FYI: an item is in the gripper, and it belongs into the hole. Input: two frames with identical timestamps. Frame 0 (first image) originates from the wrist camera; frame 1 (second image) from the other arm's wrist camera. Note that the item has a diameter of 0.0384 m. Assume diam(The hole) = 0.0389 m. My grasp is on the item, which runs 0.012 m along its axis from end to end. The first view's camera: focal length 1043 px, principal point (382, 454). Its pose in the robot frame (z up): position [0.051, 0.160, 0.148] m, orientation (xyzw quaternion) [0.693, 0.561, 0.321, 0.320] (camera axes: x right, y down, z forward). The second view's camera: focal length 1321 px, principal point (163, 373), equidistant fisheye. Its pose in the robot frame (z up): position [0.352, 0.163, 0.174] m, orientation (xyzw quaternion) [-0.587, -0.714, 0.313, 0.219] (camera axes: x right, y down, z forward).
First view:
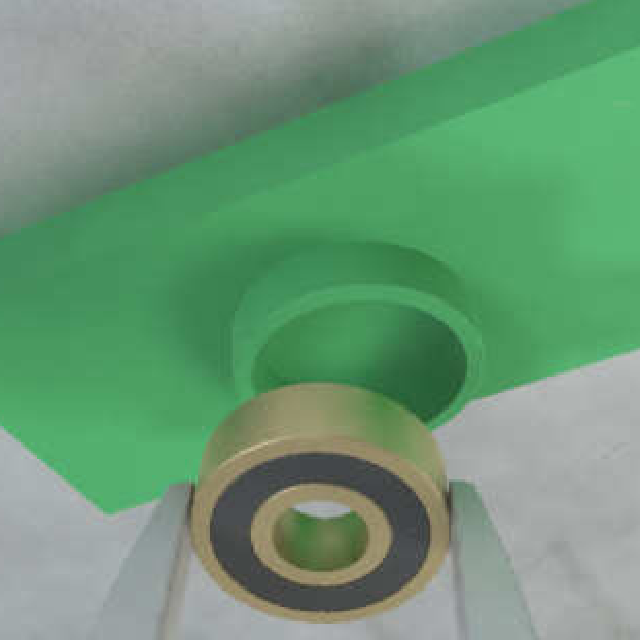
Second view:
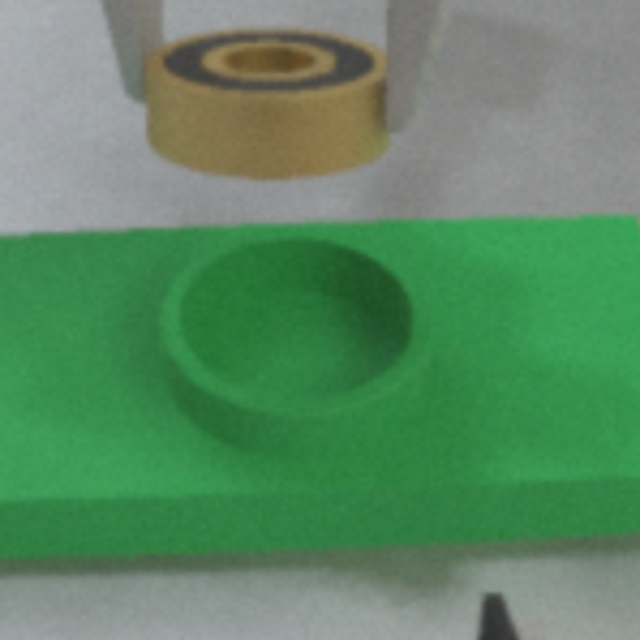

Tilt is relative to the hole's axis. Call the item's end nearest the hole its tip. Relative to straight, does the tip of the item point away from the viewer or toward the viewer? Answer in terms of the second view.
toward
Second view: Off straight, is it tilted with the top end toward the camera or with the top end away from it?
Top away
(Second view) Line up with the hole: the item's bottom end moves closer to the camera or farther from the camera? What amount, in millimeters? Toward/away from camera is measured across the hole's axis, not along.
10 mm closer
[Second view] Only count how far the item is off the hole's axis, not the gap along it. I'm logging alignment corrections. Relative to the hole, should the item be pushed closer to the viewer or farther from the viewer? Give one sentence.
It should be pushed closer to the viewer.
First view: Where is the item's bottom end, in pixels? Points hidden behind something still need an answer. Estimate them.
(323, 483)
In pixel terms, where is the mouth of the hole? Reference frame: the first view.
(360, 377)
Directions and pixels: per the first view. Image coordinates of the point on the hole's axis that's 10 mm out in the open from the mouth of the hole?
(364, 420)
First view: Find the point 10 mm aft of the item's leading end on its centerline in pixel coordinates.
(321, 526)
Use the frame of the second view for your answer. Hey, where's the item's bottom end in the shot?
(269, 134)
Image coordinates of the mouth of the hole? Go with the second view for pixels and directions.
(296, 313)
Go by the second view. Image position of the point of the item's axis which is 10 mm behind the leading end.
(269, 74)
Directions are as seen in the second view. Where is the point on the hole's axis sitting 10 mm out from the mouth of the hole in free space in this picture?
(297, 267)
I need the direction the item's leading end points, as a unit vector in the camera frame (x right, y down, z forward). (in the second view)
[0.03, 0.86, 0.50]
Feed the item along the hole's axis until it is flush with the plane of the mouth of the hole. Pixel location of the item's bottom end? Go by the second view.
(269, 271)
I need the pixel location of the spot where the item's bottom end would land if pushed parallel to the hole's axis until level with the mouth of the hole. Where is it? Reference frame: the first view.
(315, 347)
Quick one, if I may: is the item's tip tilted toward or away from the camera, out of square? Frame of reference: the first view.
Away
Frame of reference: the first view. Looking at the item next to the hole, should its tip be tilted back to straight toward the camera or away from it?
Its tip should be tilted back toward the camera.
